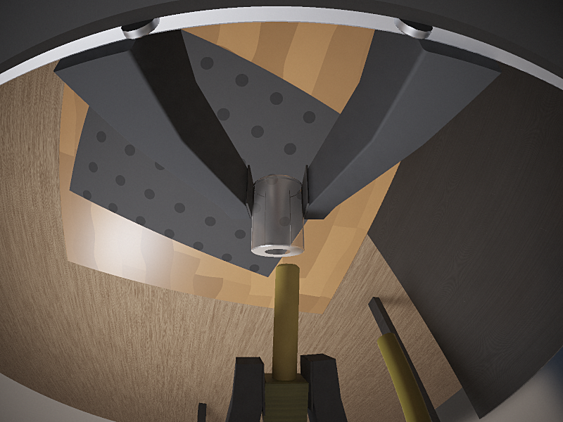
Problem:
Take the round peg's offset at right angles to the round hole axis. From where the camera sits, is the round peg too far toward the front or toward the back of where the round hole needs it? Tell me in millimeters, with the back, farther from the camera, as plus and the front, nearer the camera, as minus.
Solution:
-3.0 mm
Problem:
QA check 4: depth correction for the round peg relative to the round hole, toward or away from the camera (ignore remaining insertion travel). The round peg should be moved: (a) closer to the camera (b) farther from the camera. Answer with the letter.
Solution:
b
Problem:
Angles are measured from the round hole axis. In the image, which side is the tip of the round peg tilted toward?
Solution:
Right
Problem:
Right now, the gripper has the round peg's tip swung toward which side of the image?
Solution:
Right
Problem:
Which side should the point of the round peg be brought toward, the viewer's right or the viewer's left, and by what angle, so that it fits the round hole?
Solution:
The viewer's left, 2°
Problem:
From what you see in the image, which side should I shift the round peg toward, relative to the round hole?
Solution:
The left
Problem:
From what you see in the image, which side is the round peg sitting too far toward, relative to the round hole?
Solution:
The right
